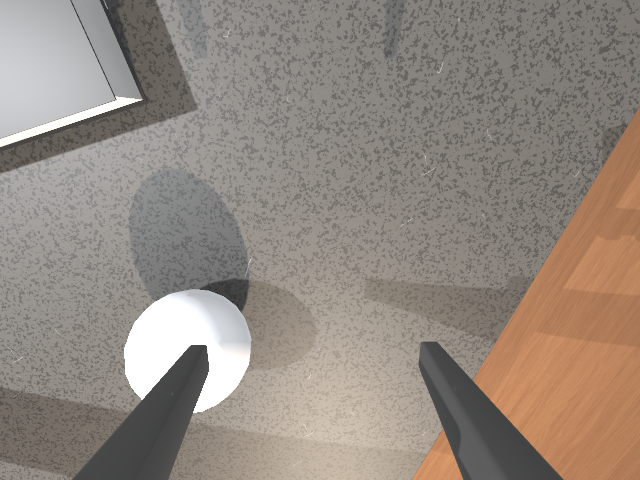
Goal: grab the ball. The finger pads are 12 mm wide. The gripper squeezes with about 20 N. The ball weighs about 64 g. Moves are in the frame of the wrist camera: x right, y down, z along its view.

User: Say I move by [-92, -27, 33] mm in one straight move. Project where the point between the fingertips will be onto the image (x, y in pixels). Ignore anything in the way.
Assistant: [103, 267]

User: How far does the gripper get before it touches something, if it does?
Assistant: All the way
